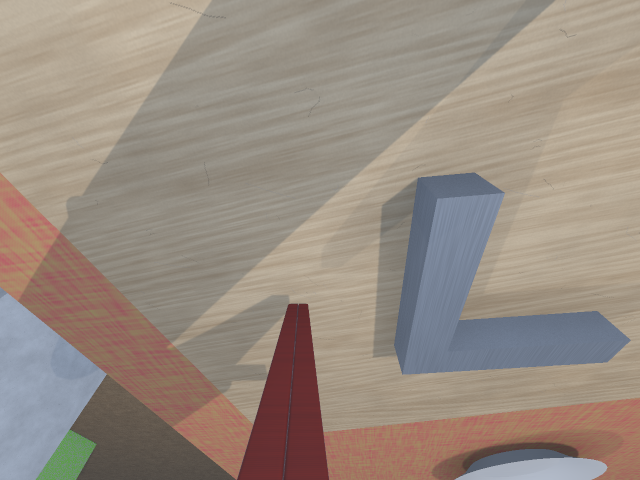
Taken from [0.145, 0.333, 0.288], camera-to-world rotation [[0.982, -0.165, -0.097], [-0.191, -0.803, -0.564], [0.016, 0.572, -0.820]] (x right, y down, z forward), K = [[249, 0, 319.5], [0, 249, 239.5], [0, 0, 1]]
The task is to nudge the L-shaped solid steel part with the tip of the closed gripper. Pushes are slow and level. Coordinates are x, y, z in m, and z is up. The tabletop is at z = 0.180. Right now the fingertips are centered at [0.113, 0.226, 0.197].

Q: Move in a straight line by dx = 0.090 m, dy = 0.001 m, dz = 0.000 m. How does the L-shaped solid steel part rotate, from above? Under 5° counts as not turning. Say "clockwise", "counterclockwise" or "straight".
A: clockwise

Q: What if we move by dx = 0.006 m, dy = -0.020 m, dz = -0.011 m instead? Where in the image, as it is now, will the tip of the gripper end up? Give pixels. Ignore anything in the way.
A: [315, 314]

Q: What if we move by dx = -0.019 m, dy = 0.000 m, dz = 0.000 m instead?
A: [266, 314]
